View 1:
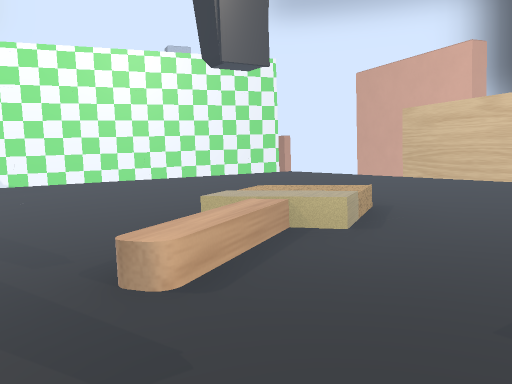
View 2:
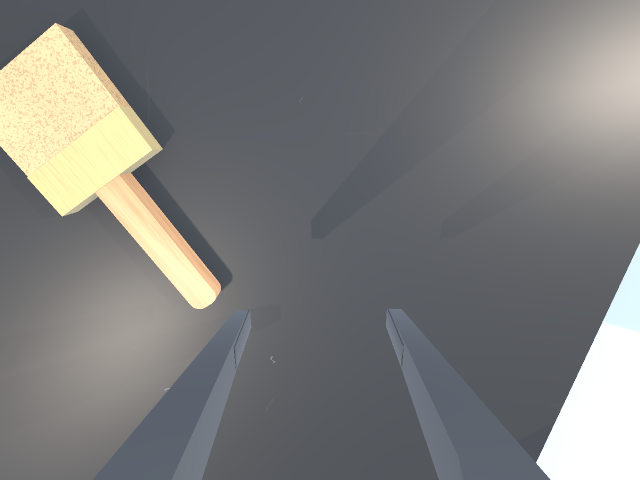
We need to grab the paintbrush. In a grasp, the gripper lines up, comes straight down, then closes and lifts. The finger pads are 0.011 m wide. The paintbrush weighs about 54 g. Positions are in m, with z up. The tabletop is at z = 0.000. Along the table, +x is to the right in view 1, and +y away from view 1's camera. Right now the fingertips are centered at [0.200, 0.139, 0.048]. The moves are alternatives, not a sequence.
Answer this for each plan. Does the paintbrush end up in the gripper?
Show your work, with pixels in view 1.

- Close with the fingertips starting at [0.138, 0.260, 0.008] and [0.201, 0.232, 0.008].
Open fingertips: [151, 216] and [317, 221]
Their height above the table: 0.008 m
Way in: clear.
The fingers overlap it by 0.004 m from their tips.
Width at the pads: 0.017 m
Once gripped, the pads press on it head-on.
Weight: about 54 g
Center of mass: [277, 208], 0.040 m horizontally from the middle of where it's gripped
The pads can hold that.
Answer: Yes

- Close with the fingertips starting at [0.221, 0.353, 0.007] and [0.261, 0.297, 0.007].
Open fingertips: [321, 191] and [420, 198]
Their height above the table: 0.007 m
Way in: clear.
The fingers overlap it by 0.005 m from their tips.
They meet a corner or a slope.
That's too steep for friction to hold.
Answer: No

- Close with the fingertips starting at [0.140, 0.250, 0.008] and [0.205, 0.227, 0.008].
Open fingertips: [149, 220] and [330, 224]
Their height above the table: 0.008 m
Way in: clear.
The fingers overlap it by 0.004 m from their tips.
Width at the pads: 0.018 m
Once gripped, the pads press on it head-on.
Weight: about 54 g
Center of mass: [277, 208], 0.045 m horizontally from the middle of where it's gripped
The pads can hold that.
Answer: Yes
